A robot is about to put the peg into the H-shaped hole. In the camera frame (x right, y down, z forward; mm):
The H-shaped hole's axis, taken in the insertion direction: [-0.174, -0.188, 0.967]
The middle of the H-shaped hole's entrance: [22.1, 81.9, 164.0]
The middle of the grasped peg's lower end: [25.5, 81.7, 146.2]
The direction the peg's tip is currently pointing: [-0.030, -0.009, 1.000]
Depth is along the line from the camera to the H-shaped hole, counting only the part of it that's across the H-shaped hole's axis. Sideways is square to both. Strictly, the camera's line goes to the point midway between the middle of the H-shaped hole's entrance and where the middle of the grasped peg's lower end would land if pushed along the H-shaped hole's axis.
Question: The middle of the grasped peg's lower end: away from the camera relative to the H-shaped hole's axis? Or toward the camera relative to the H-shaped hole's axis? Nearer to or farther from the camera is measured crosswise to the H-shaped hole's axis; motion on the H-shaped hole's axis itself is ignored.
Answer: toward

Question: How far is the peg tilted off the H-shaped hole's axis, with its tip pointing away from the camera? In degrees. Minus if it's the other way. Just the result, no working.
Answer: 13

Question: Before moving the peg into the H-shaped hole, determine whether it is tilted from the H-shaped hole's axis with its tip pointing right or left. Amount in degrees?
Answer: right, 3°

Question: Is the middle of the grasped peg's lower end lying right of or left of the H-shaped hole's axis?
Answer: right
